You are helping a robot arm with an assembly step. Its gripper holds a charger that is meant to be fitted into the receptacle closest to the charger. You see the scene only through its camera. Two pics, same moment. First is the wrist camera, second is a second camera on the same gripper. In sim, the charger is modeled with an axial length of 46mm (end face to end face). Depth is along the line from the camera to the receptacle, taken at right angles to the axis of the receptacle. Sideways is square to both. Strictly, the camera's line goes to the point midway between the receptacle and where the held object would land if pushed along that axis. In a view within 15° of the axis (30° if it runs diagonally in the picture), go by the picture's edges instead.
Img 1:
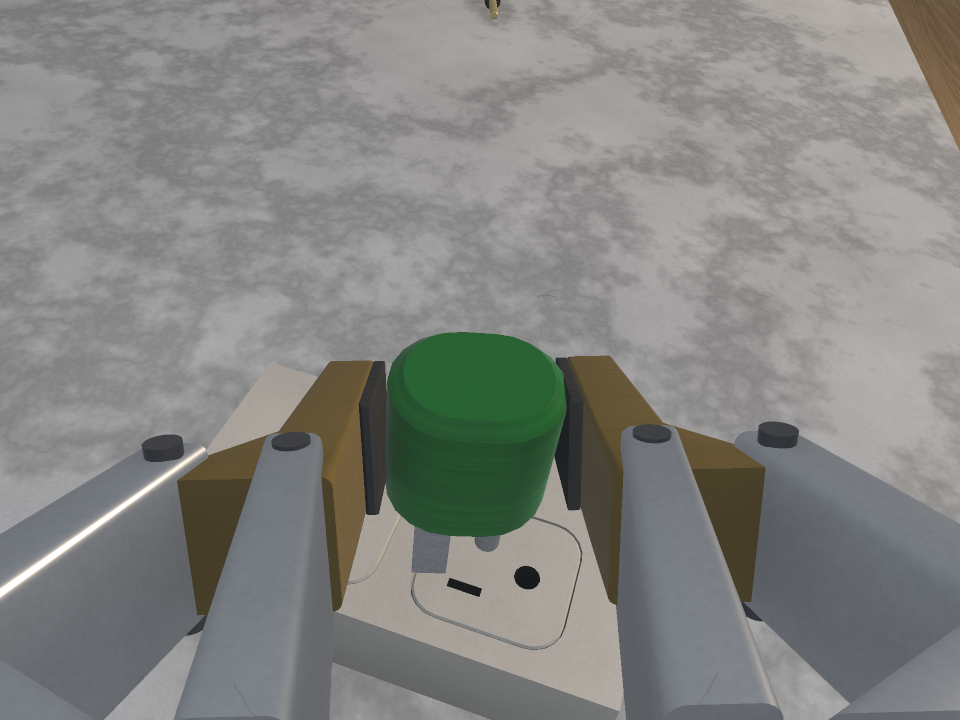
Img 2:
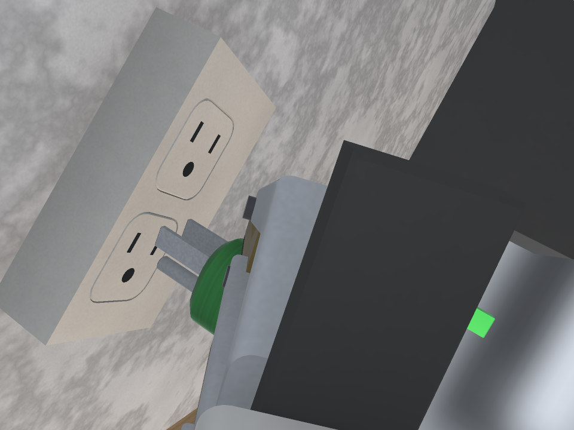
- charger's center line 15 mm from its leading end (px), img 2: (206, 271)
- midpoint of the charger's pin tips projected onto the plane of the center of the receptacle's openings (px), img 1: (453, 562)
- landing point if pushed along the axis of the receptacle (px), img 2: (148, 233)
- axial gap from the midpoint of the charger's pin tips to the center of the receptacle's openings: 0.0077 m
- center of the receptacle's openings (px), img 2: (137, 258)

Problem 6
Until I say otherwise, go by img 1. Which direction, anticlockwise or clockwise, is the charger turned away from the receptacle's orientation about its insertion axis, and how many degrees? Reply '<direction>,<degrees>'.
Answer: anticlockwise,19

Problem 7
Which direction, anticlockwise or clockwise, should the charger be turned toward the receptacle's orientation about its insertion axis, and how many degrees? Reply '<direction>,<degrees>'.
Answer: clockwise,19
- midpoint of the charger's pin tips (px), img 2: (167, 245)

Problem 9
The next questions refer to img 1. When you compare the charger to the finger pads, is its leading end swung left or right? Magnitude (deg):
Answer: left, 6°
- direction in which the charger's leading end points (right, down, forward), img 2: [-0.83, -0.48, 0.29]
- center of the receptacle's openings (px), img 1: (498, 568)
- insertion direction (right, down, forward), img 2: [-0.83, -0.48, 0.29]
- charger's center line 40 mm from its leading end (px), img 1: (476, 402)
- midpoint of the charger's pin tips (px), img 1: (456, 541)

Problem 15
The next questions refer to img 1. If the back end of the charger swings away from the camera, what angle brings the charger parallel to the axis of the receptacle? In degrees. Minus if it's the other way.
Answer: 0
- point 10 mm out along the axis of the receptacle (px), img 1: (504, 541)
